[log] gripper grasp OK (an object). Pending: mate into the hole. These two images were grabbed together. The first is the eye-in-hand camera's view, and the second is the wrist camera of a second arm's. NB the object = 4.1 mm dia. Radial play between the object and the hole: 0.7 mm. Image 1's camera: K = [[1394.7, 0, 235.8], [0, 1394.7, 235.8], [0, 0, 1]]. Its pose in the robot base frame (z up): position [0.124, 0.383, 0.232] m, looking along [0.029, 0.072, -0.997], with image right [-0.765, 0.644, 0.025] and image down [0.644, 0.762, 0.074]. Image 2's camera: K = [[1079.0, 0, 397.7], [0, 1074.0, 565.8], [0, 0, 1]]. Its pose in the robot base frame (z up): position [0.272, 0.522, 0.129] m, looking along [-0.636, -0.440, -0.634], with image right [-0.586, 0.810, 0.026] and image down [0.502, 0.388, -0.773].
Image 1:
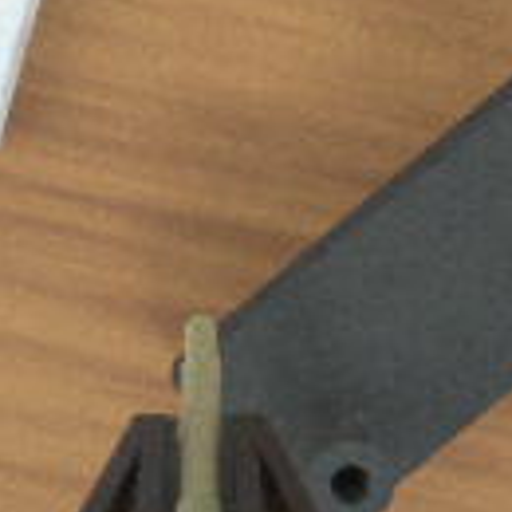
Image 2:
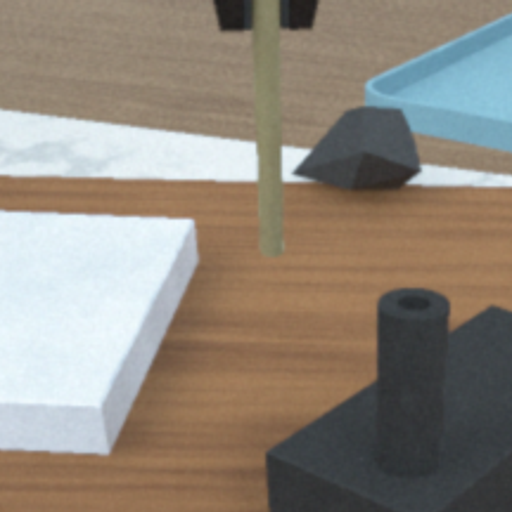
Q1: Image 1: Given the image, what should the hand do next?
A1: Tilt the object's rear end 10° toward the top of the picture, pivoting on its tip. Move the object 19.7 mm to the right and 21.1 mm toward the bottom of the picture. Then slide it straight in.
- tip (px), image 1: (201, 329)
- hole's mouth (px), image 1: (350, 485)
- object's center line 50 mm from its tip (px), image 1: (198, 494)
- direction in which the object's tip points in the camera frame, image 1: [-0.02, -0.25, 0.97]
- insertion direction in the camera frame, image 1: [-0.02, -0.07, 1.00]
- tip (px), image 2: (272, 250)
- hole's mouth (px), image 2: (413, 303)
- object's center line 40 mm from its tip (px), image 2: (265, 8)
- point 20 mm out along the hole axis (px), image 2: (418, 179)
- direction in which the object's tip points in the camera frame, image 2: [-0.06, 0.65, 0.76]
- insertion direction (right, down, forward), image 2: [-0.03, 0.77, 0.63]
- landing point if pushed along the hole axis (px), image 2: (272, 259)
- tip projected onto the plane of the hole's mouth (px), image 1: (201, 327)
